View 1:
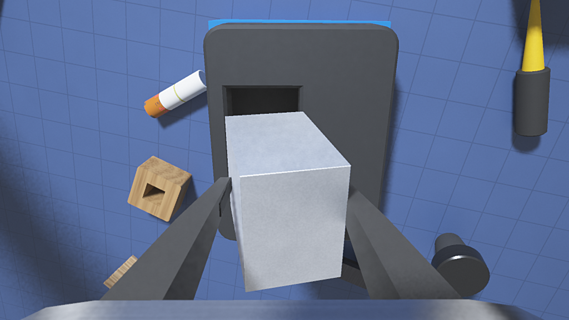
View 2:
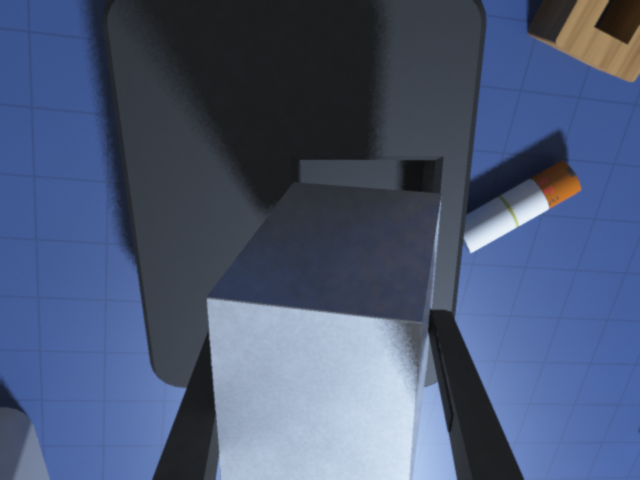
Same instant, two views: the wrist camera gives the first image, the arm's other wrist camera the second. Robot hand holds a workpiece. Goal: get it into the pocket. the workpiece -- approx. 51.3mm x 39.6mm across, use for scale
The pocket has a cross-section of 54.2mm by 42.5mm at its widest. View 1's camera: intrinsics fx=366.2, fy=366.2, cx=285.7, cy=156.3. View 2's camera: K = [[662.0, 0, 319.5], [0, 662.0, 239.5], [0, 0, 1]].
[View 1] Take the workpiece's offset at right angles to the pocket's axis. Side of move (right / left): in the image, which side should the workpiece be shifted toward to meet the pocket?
Left

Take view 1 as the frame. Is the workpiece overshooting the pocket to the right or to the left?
right

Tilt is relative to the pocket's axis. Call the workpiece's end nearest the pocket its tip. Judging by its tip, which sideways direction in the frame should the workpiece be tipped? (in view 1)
Right

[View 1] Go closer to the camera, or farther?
Closer.
